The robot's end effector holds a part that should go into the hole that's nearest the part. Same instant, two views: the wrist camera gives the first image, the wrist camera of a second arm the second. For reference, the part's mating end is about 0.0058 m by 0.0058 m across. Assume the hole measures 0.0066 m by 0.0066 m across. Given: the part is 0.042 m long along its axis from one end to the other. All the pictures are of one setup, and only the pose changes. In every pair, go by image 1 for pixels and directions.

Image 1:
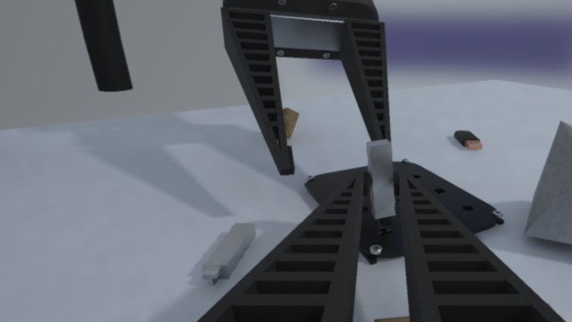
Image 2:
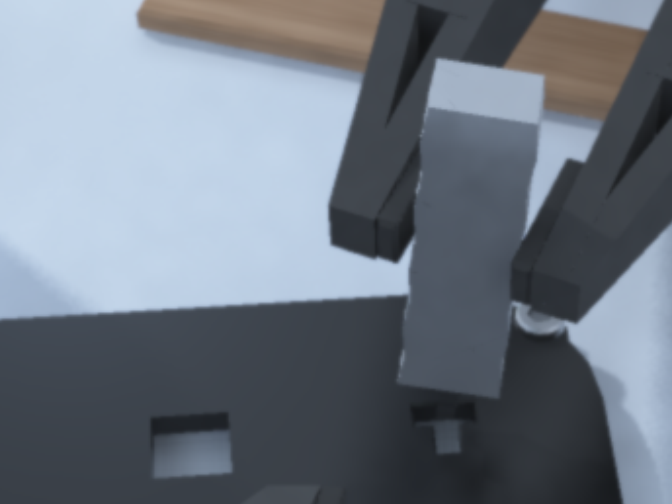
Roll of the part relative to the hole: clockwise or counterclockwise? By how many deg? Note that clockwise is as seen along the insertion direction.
12.2° clockwise
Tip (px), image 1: (384, 223)
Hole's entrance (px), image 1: (384, 230)
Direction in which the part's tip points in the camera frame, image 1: [0.06, 0.90, 0.43]
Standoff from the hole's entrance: 4.5 mm

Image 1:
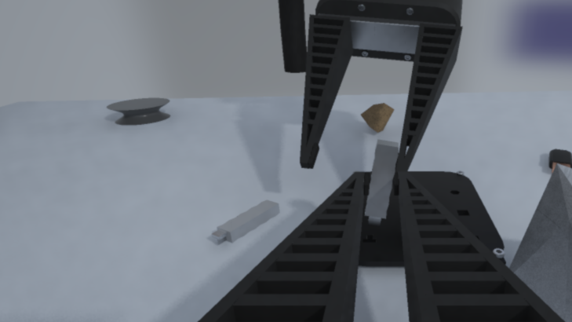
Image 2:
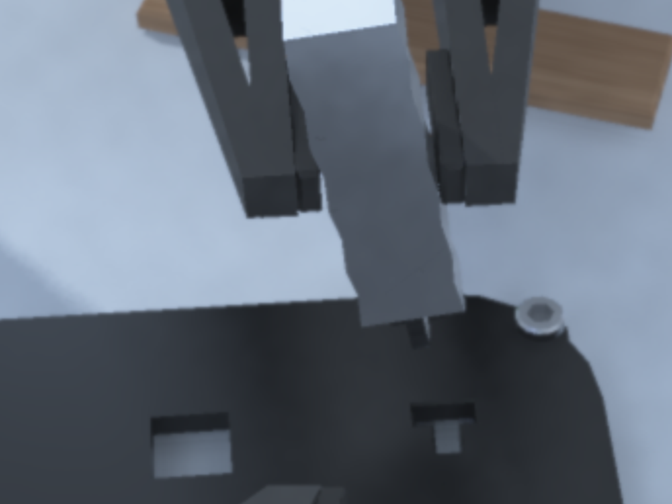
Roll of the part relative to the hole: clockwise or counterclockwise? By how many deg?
1.4° clockwise
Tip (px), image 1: (373, 222)
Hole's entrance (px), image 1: (369, 238)
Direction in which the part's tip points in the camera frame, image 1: [-0.16, 0.89, 0.43]
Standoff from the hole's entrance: 11.6 mm

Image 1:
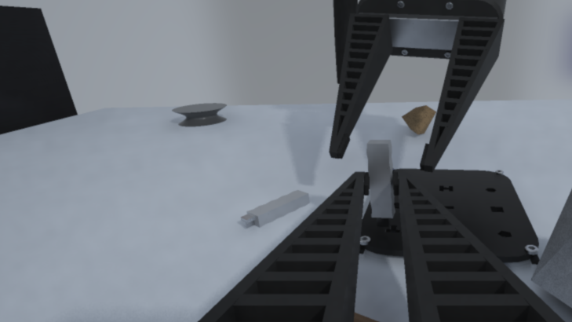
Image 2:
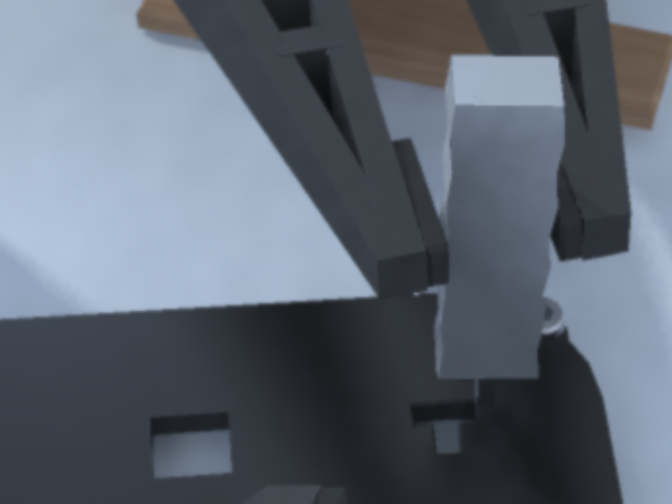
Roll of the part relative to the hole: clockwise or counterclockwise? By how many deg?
2.9° clockwise
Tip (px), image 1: (384, 224)
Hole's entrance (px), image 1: (393, 228)
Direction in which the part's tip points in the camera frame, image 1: [0.06, 0.92, 0.38]
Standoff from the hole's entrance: 3.5 mm

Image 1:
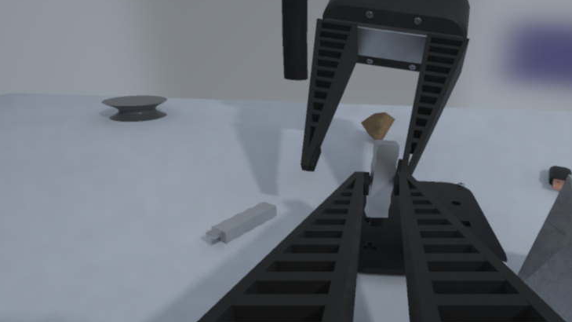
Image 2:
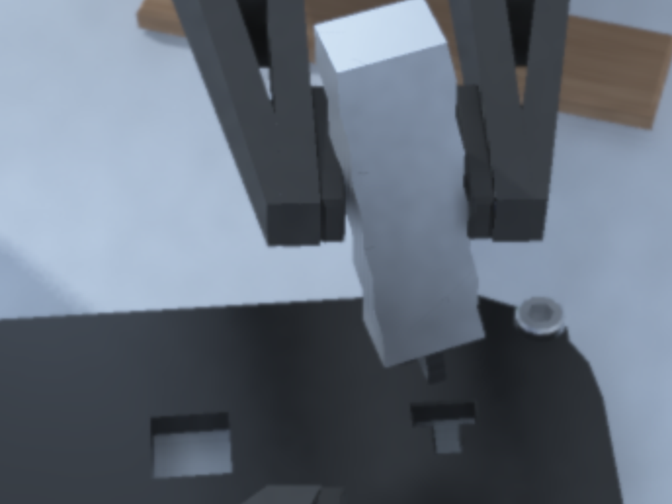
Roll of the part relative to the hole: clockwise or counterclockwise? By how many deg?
13.2° counterclockwise
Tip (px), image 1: (374, 223)
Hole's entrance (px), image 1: (369, 245)
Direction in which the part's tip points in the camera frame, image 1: [-0.14, 0.90, 0.41]
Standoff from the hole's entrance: 11.8 mm

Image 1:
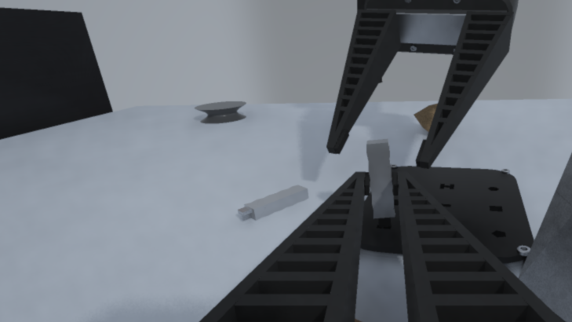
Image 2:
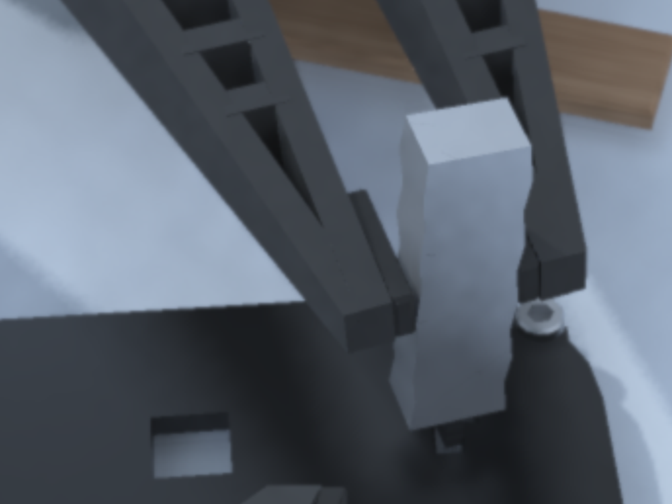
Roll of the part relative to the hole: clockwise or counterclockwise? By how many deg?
13.1° counterclockwise
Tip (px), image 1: (385, 224)
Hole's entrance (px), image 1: (384, 225)
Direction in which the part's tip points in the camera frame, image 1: [0.09, 0.93, 0.37]
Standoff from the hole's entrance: 0.3 mm
